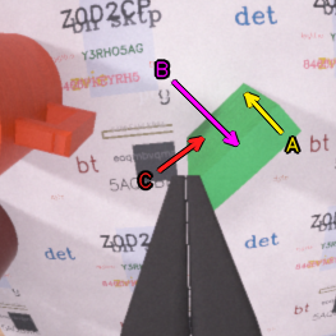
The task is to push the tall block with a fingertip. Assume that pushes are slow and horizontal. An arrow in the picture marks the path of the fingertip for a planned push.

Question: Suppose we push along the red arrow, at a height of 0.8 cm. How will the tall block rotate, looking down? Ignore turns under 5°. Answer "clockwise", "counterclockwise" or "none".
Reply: none
